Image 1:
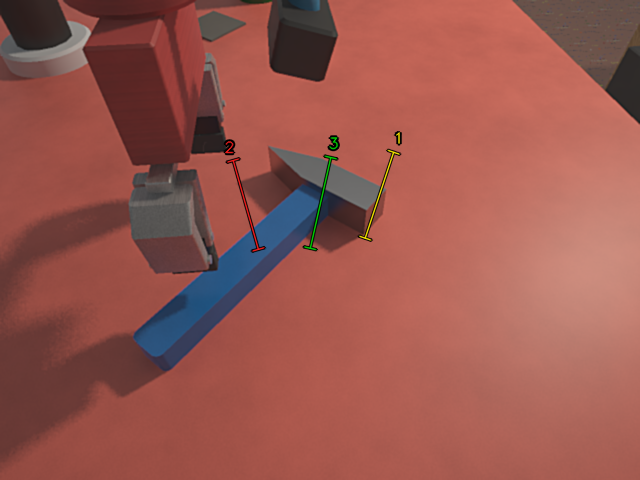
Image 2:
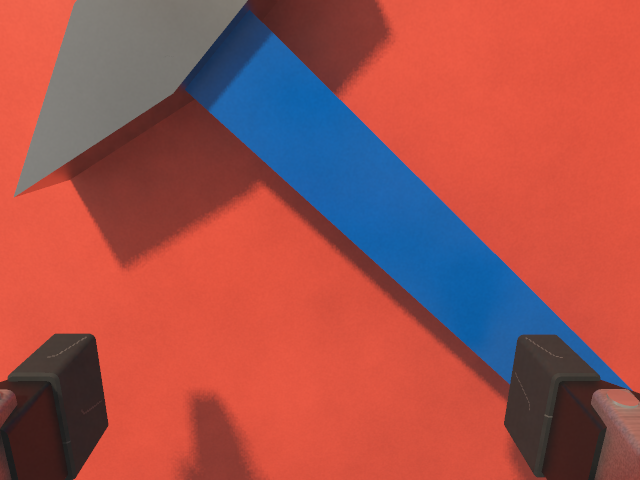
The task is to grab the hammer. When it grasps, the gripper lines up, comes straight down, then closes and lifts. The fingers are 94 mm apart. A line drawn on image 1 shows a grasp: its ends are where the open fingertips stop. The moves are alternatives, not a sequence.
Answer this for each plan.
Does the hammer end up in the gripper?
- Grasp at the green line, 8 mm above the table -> Yes
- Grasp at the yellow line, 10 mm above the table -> Yes
